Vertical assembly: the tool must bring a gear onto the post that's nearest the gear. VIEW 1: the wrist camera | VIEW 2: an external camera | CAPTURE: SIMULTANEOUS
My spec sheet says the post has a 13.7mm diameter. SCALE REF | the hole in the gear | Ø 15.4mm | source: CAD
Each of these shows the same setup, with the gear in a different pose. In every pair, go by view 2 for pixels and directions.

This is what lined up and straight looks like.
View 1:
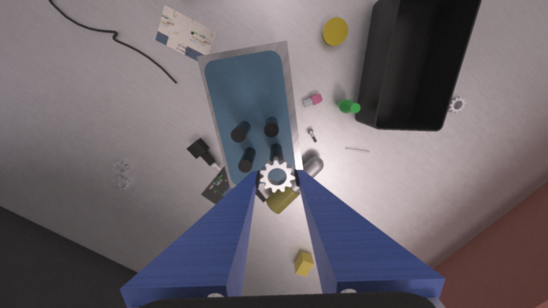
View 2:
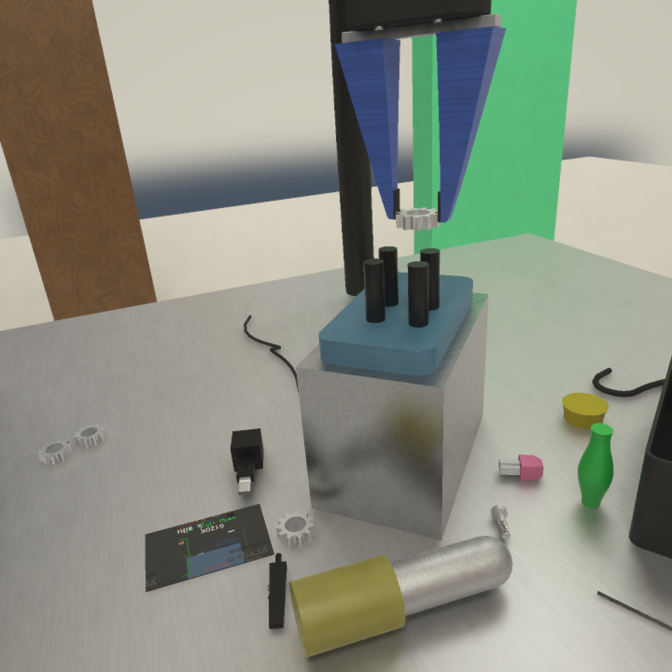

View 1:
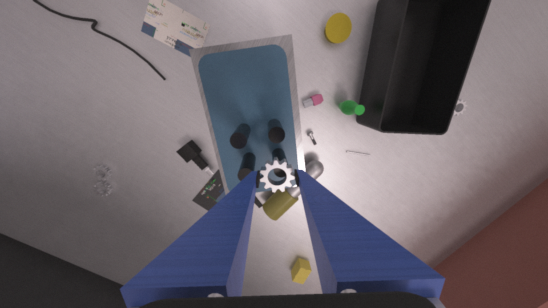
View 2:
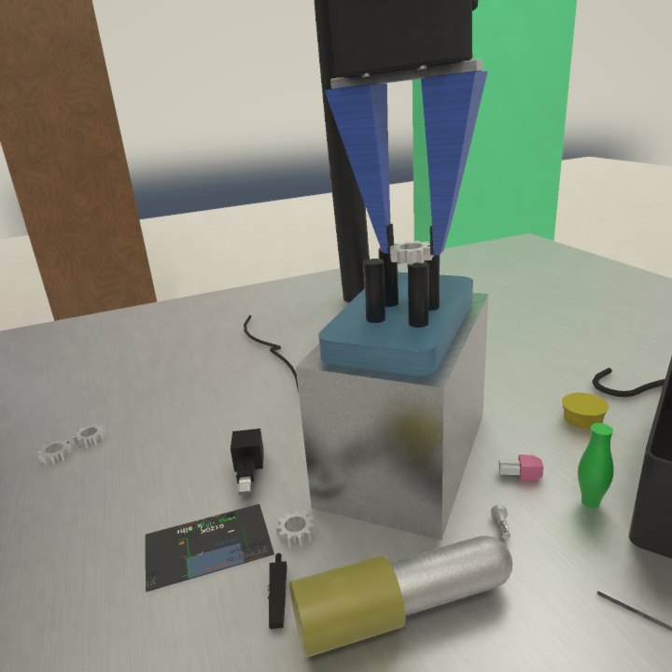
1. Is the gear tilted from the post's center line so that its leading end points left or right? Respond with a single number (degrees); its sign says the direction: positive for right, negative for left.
2.3

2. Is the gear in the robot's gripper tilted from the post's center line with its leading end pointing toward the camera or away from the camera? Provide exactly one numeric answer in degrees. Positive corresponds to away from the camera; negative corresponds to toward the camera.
-1.3
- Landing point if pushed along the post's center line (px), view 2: [411, 263]
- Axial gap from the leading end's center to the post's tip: 3.7 mm

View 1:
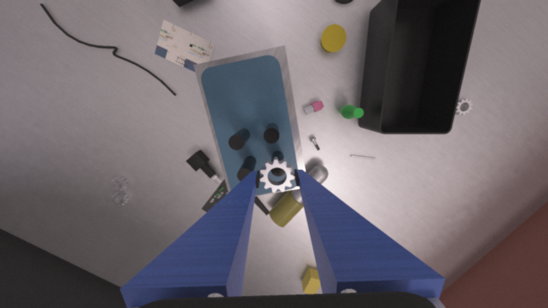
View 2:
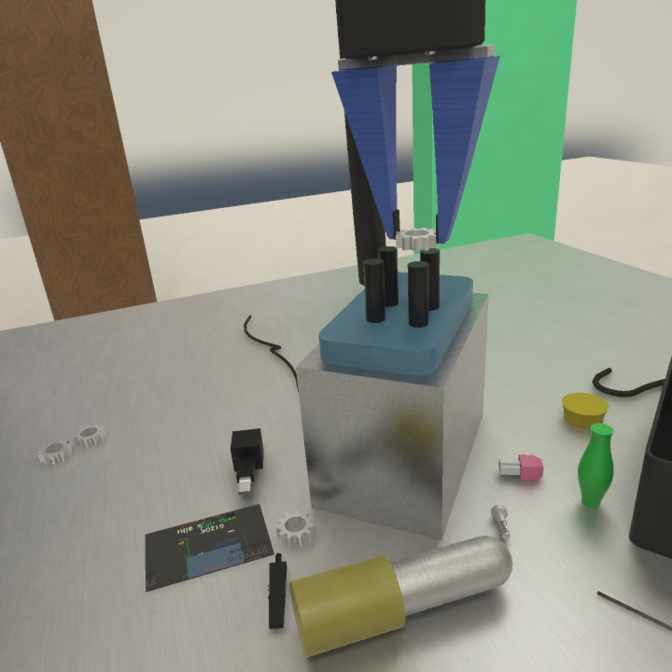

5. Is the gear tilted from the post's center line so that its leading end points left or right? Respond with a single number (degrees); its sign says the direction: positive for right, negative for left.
0.0

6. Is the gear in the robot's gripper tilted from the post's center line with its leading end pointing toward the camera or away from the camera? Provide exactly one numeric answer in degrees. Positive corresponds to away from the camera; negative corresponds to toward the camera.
0.0
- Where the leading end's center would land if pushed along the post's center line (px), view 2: [417, 263]
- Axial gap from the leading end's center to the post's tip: 12.3 mm

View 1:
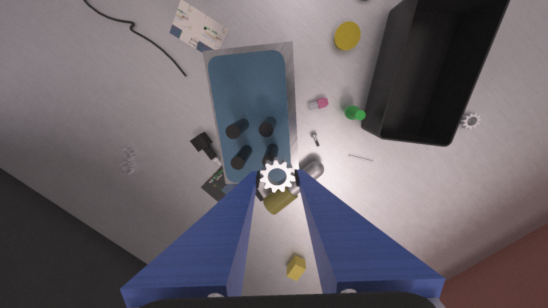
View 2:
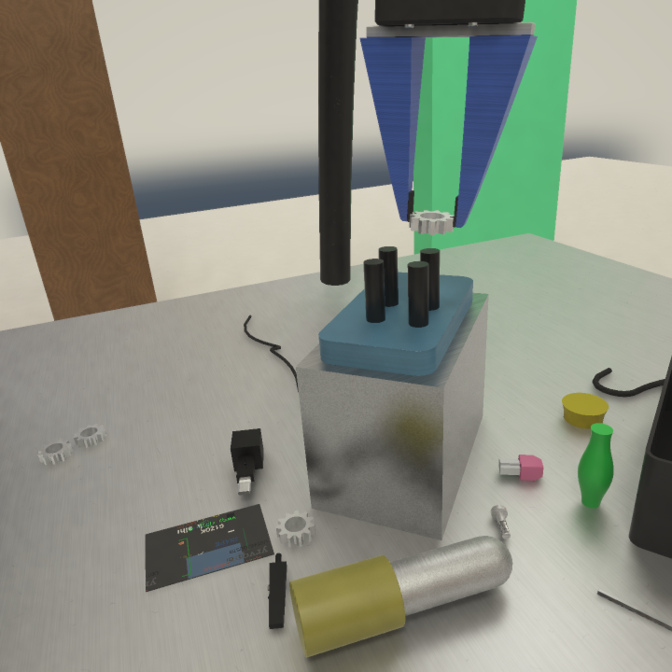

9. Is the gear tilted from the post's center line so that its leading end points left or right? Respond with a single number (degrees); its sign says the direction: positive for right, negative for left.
-4.0

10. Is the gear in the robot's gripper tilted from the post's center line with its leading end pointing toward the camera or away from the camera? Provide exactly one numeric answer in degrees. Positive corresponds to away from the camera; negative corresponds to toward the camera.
1.7
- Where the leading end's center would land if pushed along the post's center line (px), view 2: [431, 265]
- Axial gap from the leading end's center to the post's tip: 24.2 mm

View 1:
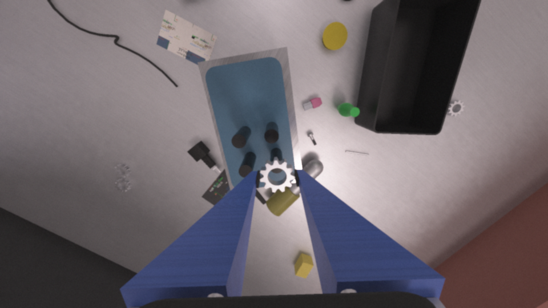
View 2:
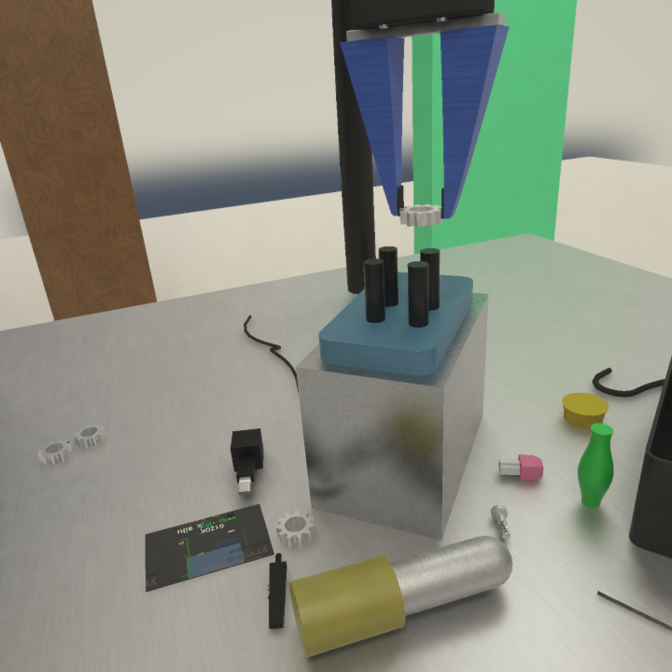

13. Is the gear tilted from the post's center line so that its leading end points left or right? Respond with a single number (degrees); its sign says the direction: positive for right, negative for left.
0.0

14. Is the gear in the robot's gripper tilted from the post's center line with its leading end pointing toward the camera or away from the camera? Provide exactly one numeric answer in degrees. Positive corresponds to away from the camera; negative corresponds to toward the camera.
0.0
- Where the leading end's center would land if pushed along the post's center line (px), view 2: [421, 261]
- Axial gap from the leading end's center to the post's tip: 26.7 mm
